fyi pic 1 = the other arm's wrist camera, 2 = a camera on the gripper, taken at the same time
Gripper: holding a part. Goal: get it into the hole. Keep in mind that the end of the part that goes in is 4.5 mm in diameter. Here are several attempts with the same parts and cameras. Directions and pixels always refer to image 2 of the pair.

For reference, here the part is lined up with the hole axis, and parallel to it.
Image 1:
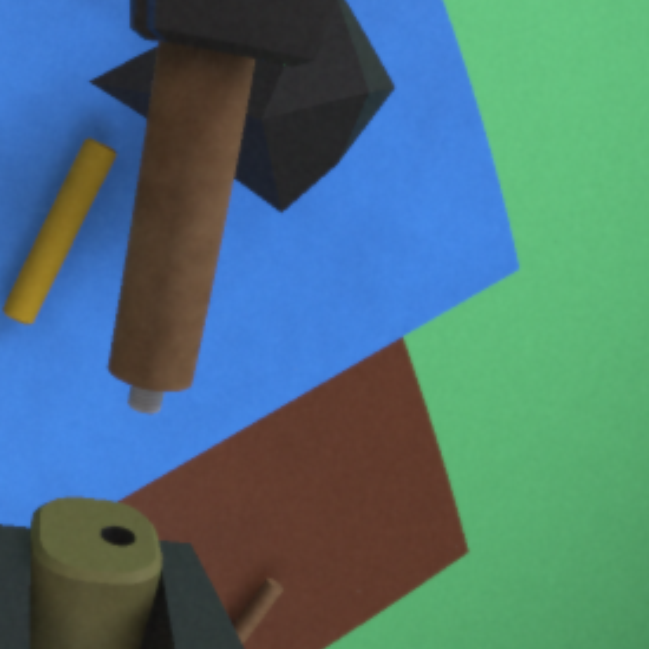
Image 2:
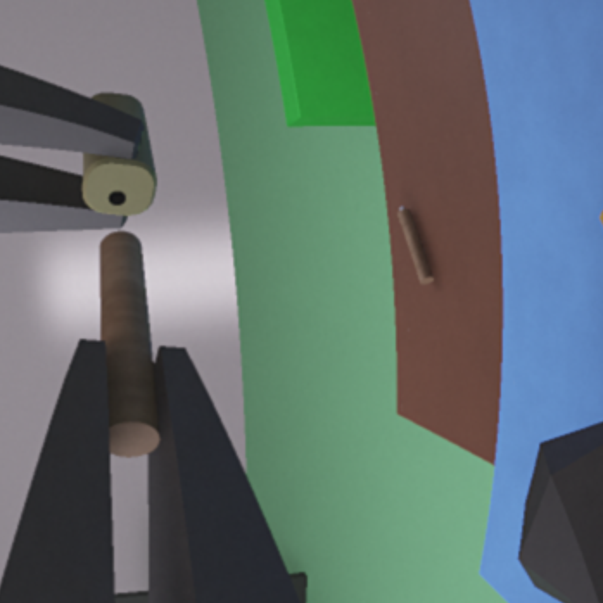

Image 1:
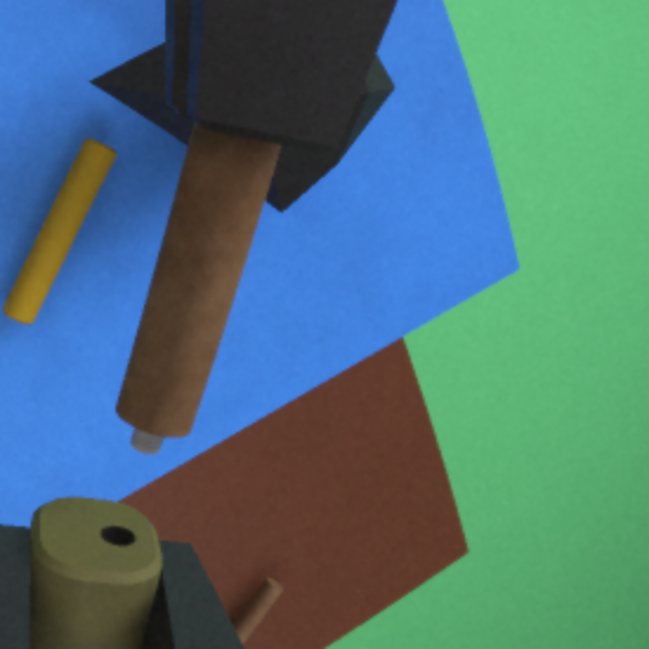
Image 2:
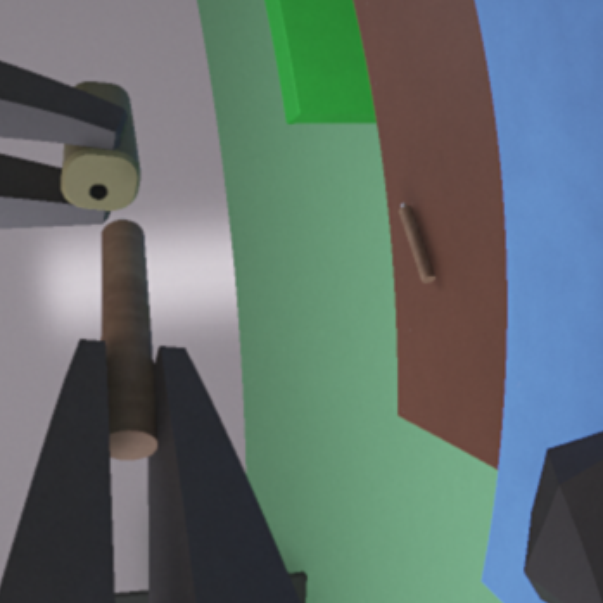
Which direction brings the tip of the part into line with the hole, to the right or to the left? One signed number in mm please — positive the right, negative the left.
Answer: -6
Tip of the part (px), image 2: (122, 224)

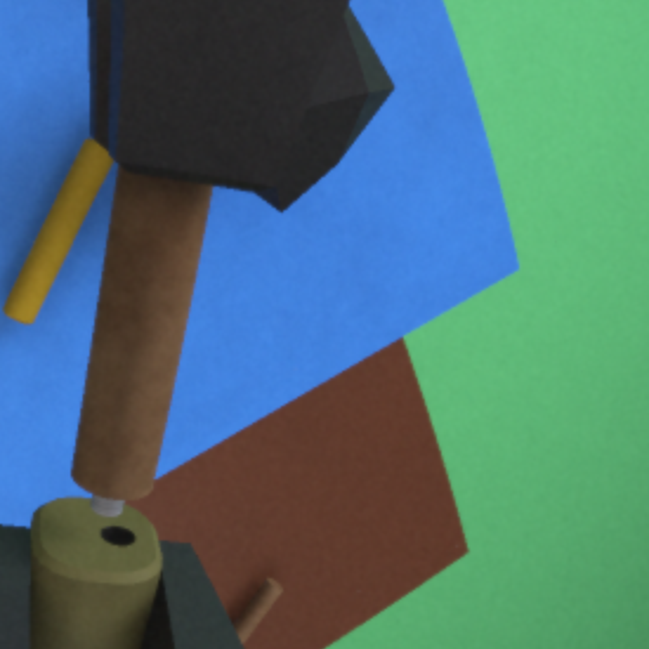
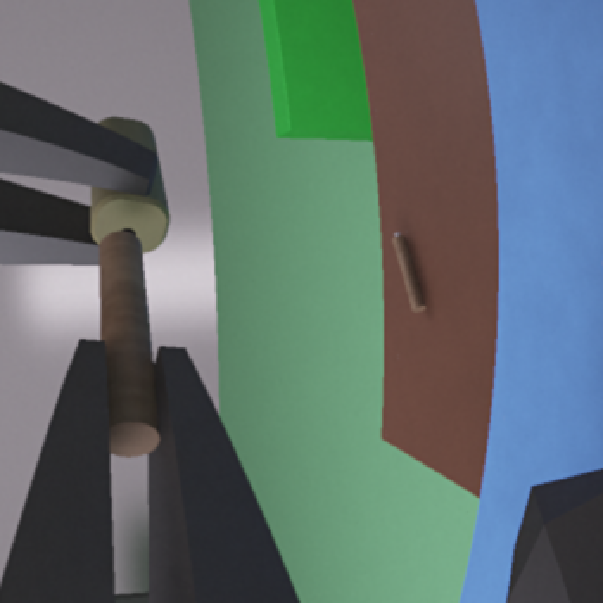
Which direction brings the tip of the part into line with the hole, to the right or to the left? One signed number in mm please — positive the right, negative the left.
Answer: 2
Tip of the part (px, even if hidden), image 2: (120, 238)

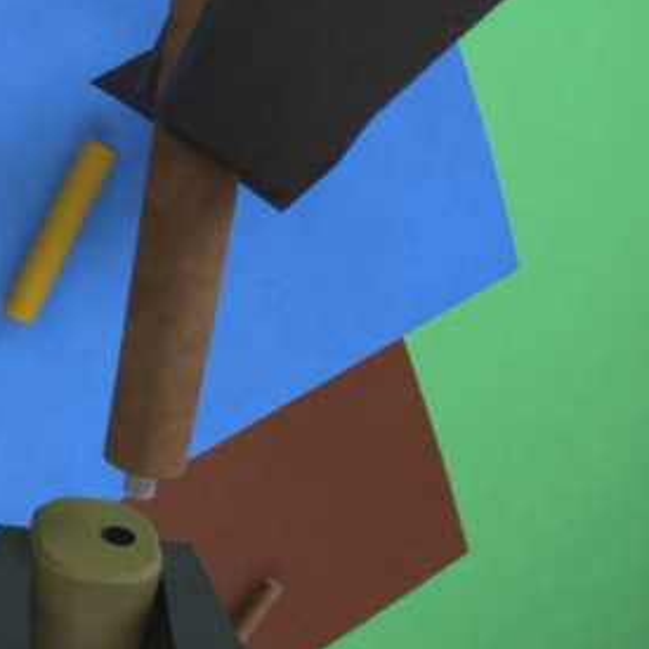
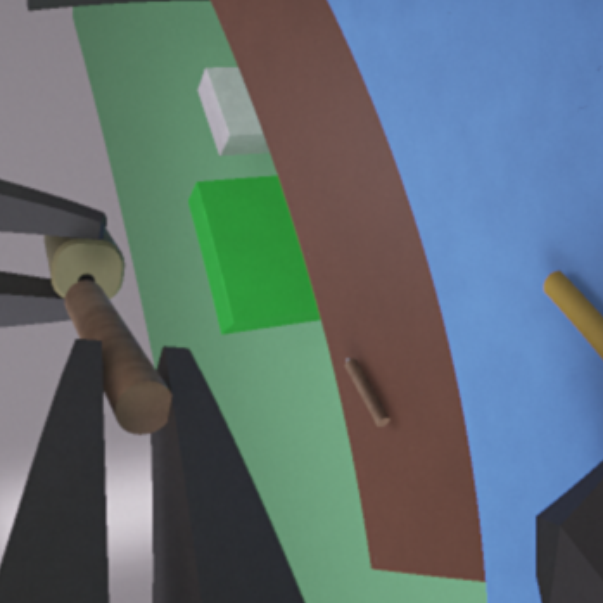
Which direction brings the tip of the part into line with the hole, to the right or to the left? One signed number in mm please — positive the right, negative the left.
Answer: 2
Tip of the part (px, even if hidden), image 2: (81, 294)
